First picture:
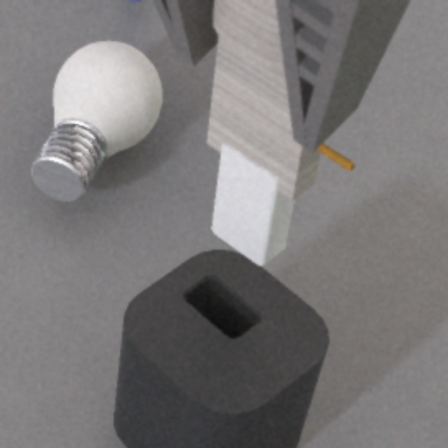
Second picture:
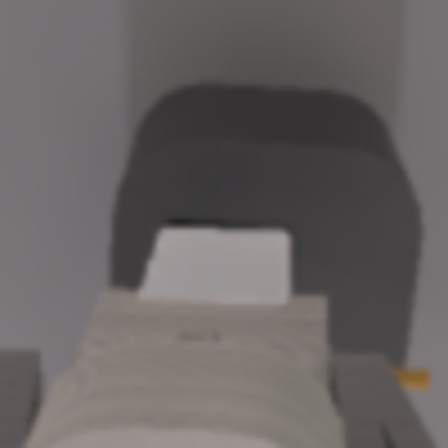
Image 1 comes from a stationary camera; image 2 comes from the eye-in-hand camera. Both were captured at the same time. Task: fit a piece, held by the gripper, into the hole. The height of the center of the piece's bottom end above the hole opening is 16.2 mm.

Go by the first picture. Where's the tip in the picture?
[247, 239]
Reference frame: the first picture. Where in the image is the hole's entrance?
[222, 306]
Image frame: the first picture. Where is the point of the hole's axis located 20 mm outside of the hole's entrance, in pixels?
[235, 239]
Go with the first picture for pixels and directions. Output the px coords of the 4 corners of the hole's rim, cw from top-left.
[182, 295], [211, 274], [262, 317], [233, 339]
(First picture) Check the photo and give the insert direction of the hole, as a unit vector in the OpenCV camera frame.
[0.01, 0.57, 0.82]
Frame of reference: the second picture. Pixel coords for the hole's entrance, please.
[226, 259]
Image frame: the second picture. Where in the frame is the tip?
[224, 262]
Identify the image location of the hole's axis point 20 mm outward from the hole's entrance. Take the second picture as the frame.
[224, 315]
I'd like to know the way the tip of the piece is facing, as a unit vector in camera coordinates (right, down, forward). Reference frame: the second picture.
[0.09, -0.42, 0.90]
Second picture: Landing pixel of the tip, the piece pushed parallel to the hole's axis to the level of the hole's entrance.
[226, 221]
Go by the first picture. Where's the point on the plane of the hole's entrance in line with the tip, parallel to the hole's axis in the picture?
[236, 294]
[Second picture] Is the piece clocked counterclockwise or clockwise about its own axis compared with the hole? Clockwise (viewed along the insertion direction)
Counterclockwise
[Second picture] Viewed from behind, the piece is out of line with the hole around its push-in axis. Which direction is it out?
Counterclockwise
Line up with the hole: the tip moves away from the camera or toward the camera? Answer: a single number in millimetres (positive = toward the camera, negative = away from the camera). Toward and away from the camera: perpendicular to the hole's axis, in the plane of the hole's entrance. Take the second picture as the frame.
-4.4
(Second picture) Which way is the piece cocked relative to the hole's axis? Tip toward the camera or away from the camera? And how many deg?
0°
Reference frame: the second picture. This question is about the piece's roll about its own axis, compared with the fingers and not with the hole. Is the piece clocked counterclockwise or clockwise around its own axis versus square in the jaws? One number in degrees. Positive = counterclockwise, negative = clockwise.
0
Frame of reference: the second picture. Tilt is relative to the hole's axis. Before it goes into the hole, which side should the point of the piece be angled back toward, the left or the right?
It should be angled back toward the left.
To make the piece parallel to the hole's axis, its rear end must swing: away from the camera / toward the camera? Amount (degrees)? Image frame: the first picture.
1° toward
